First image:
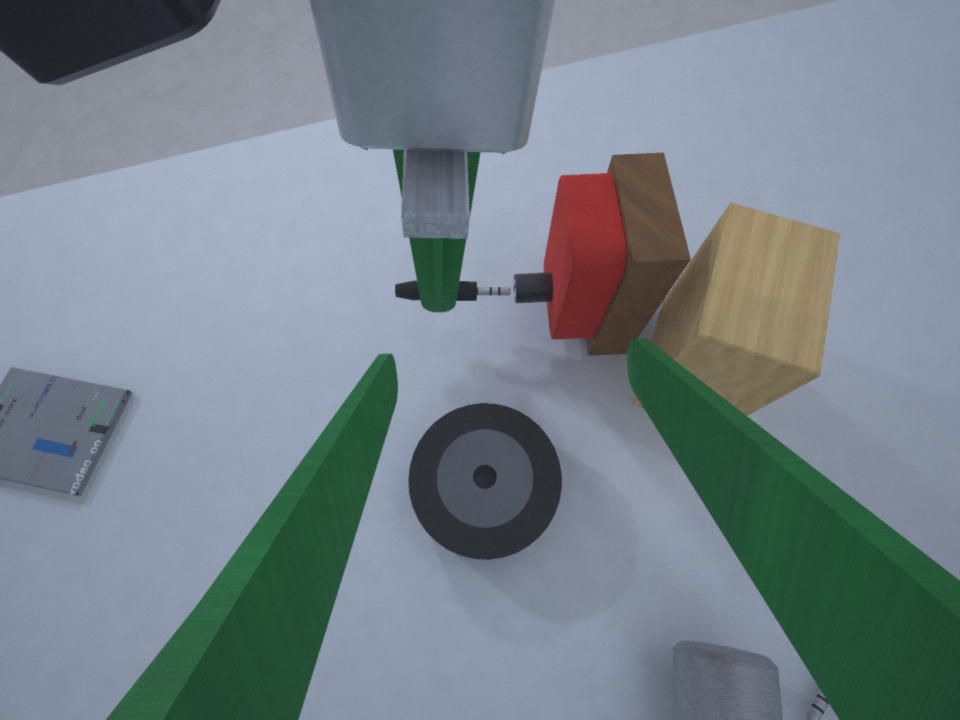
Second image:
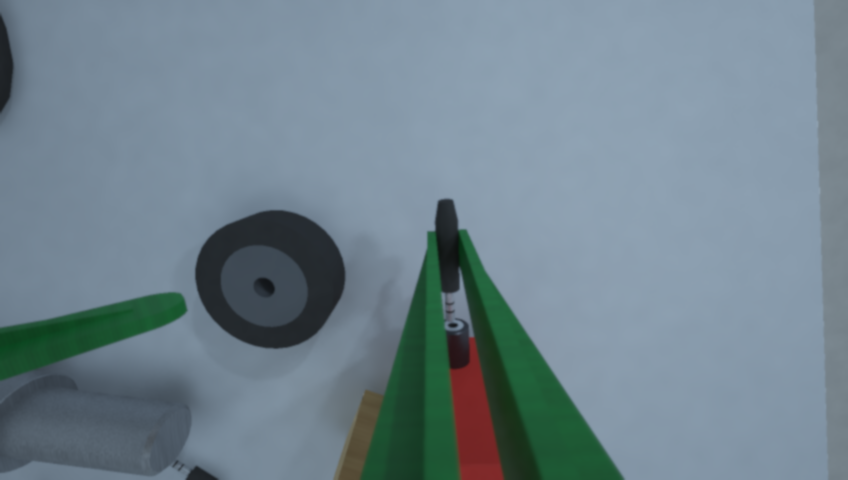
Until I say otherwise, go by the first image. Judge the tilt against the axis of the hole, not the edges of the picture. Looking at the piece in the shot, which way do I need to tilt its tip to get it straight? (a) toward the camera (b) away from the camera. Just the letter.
a

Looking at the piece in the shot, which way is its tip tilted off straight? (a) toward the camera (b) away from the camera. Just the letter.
b

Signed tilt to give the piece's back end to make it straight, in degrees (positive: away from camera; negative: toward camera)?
+4.4°

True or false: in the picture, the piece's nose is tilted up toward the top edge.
False

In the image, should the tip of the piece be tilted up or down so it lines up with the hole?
up

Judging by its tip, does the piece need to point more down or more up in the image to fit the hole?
up

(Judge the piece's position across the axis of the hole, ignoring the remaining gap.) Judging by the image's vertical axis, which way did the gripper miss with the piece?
Down
